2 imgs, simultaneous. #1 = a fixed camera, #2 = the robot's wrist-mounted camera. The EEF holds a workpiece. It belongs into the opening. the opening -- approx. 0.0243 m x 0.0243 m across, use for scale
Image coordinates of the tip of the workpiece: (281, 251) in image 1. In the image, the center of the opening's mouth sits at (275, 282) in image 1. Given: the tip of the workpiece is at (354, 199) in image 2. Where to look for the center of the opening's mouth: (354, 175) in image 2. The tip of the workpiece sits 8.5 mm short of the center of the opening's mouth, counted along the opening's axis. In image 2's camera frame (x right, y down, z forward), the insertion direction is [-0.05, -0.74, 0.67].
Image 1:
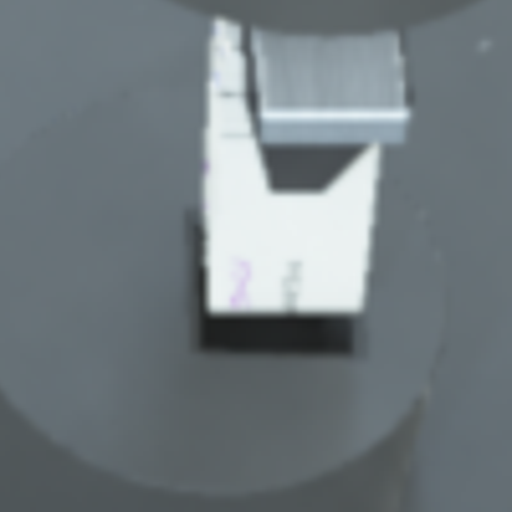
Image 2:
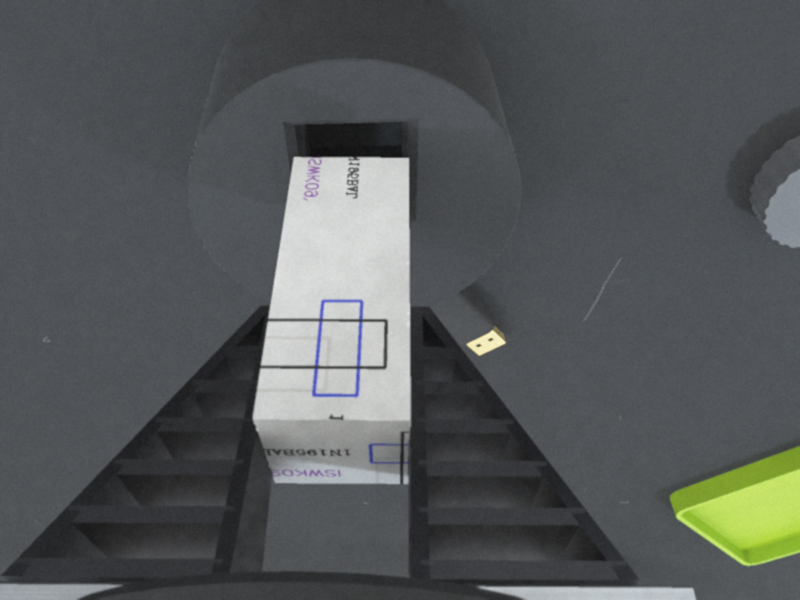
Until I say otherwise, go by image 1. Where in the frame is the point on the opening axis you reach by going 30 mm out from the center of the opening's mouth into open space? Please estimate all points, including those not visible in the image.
(299, 168)
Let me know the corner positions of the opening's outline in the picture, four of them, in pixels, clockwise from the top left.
(196, 217), (346, 223), (356, 349), (202, 343)
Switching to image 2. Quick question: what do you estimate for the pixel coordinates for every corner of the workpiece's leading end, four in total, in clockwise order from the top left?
(293, 156), (408, 157), (407, 237), (306, 236)
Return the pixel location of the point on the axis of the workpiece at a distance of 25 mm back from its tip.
(348, 289)
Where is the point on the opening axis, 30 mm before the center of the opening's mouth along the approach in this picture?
(355, 269)
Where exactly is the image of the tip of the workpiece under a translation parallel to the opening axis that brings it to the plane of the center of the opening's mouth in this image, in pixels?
(353, 175)
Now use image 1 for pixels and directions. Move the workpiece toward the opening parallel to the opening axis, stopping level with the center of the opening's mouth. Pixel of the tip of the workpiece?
(275, 282)
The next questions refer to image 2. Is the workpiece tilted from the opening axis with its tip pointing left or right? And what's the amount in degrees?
3° right
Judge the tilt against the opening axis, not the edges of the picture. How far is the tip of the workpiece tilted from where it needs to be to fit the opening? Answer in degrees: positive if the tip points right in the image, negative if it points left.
+3°
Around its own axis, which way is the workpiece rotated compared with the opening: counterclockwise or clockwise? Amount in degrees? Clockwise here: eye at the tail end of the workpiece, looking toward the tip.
0°
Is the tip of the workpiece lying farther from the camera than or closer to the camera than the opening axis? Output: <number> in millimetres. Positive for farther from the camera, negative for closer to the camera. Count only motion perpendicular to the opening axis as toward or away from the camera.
0.1
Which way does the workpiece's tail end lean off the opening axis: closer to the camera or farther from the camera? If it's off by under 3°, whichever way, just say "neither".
Farther
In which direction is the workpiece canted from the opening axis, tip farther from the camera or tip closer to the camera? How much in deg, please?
4° closer
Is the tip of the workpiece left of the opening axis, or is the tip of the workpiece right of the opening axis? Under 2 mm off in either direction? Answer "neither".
neither
